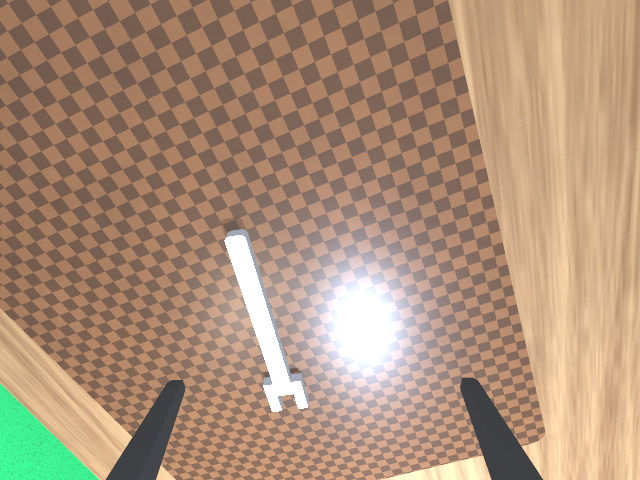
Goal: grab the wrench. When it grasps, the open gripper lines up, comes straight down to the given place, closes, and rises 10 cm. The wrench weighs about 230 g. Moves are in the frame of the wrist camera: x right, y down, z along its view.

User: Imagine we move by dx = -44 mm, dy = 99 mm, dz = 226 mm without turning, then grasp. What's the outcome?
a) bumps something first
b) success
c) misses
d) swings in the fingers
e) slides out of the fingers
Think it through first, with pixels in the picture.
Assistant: Open fingertips: (225, 401) and (315, 400)
Their height above the table: 23 mm
Way in: clear.
Between the pads: nothing. They close 14 mm short of it.
Answer: c

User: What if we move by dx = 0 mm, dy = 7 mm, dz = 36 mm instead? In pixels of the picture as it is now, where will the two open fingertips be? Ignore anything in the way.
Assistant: (217, 368) and (426, 366)

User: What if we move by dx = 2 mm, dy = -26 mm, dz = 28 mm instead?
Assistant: (216, 281) and (436, 279)

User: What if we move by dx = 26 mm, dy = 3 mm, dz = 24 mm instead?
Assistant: (282, 366) and (509, 364)

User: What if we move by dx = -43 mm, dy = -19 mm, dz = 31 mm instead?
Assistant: (95, 299) and (310, 297)
